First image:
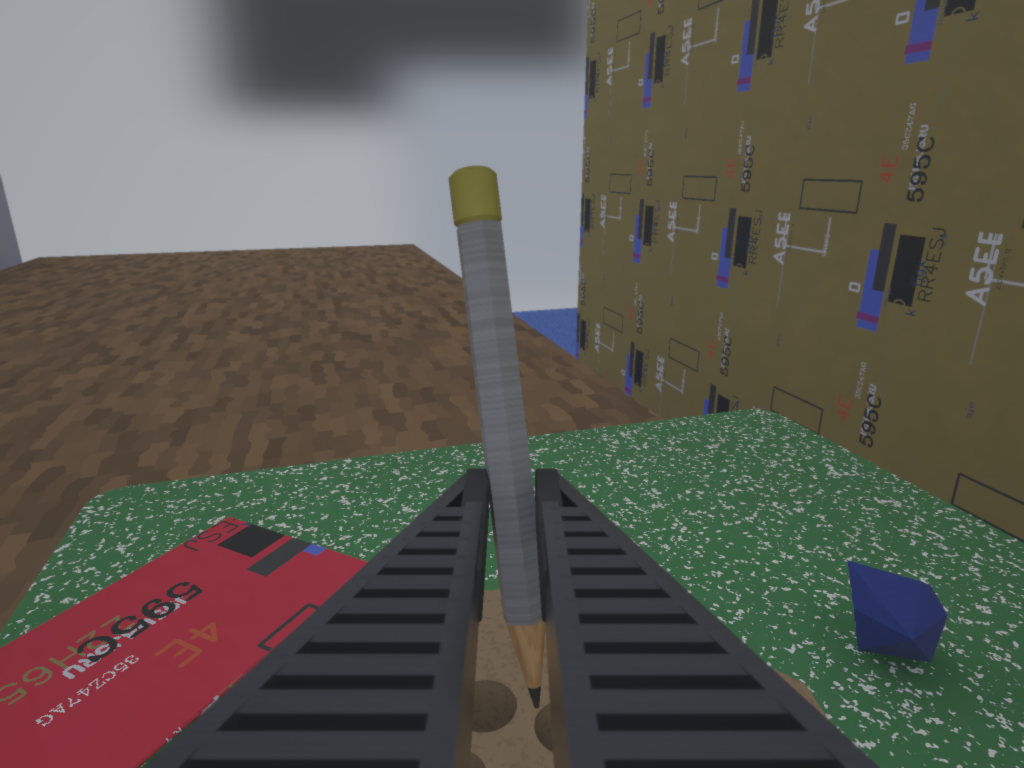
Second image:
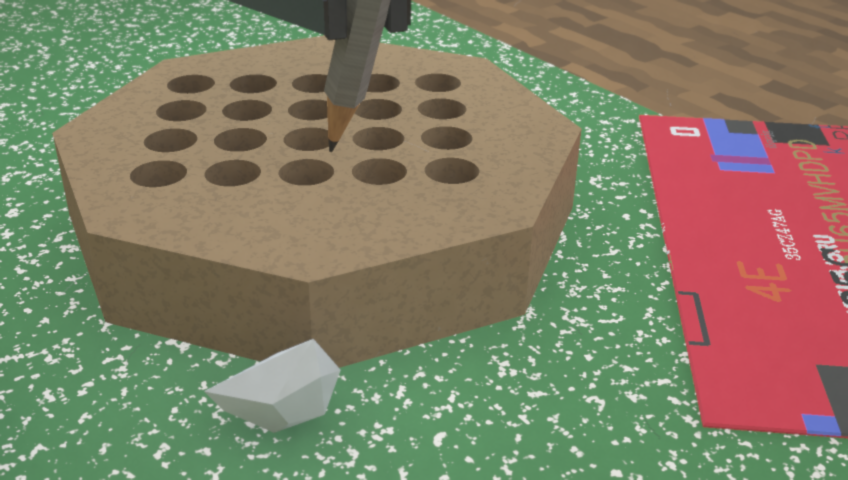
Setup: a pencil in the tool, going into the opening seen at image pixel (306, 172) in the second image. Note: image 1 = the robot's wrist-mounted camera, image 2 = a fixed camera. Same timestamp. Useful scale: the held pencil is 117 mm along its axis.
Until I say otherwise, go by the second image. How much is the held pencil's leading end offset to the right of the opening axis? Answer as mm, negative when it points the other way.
7
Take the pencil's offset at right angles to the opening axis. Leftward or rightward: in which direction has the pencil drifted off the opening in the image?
Rightward
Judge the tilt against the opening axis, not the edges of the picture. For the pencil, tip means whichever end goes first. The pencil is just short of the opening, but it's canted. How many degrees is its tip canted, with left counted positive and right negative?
+11°
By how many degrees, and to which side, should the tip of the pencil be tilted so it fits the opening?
11° to the right
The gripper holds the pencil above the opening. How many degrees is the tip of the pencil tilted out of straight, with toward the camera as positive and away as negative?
-17°
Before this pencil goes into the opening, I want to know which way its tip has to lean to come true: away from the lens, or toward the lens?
Toward the lens
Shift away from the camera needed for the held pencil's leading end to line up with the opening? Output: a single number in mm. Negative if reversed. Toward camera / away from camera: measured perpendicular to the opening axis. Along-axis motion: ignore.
-1
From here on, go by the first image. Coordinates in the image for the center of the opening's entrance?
(568, 726)
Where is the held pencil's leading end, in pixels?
(536, 707)
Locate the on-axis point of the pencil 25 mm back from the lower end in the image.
(523, 593)
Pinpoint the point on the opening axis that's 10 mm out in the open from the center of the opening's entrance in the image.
(569, 691)
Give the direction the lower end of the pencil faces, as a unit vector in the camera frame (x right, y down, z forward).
[0.12, 0.99, 0.00]
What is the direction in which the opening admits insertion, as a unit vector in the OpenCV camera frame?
[0.00, 0.95, 0.33]
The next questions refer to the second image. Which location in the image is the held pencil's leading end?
(330, 150)
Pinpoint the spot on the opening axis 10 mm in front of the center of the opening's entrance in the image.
(304, 138)
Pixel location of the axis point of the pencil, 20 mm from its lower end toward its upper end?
(344, 94)
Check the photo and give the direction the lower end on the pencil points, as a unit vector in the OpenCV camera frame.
[-0.24, 0.65, 0.72]
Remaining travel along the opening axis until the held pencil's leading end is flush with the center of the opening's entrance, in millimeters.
5 mm
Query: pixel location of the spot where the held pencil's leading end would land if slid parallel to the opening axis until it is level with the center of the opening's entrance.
(331, 168)
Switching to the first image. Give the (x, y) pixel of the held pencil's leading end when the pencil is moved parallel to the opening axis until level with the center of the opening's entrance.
(536, 726)
